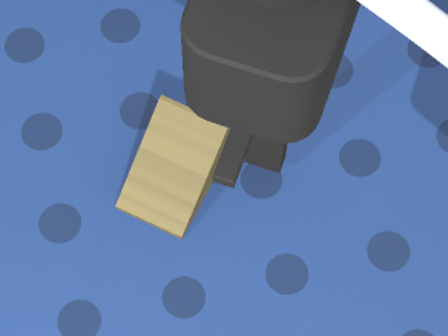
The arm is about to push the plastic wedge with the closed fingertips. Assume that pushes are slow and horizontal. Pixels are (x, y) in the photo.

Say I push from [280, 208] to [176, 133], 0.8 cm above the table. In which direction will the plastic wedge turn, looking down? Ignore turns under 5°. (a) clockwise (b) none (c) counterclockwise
c
